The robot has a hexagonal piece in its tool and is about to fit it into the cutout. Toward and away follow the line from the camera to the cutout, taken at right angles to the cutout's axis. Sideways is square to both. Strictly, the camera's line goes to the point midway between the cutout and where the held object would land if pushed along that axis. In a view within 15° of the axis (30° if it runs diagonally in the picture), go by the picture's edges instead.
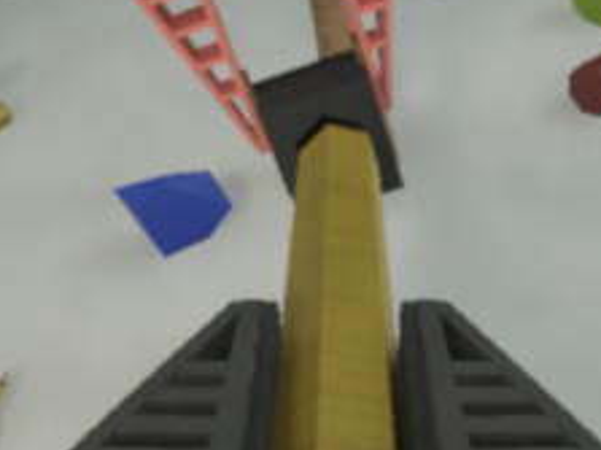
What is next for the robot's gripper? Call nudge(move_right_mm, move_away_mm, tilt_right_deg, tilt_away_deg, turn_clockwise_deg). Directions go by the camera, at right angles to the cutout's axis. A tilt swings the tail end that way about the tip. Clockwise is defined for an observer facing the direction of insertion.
nudge(-0.4, 4.4, 8, 0, -2)
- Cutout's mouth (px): (334, 151)
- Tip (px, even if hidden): (339, 159)
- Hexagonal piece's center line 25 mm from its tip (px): (339, 218)
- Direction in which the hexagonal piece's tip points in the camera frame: [0.00, -0.61, 0.79]
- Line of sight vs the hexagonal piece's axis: 21.5°
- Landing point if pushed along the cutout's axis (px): (327, 131)
